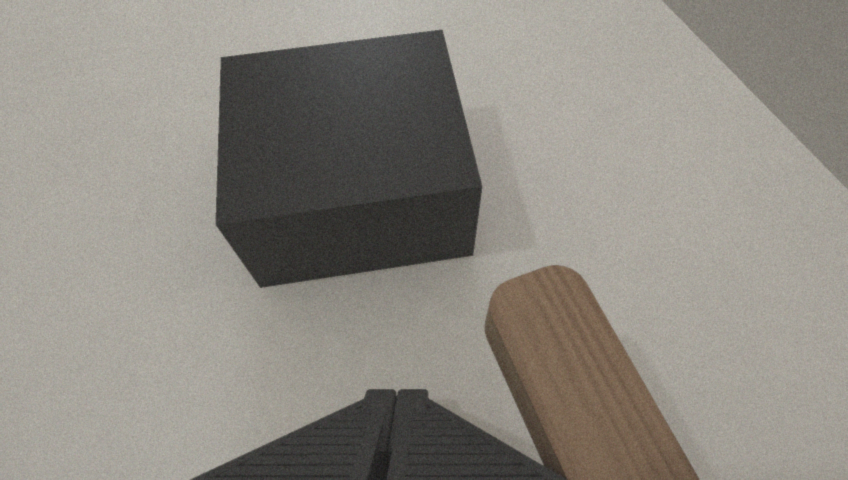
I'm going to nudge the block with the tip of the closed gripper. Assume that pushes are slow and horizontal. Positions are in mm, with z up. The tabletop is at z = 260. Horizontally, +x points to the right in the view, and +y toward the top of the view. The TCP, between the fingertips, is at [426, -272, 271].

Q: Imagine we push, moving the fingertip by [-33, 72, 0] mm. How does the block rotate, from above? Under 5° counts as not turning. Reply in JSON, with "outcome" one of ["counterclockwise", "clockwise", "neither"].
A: {"outcome": "clockwise"}

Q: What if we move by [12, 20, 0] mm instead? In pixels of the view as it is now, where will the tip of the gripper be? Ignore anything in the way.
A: [440, 346]

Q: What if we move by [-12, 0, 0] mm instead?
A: [352, 419]
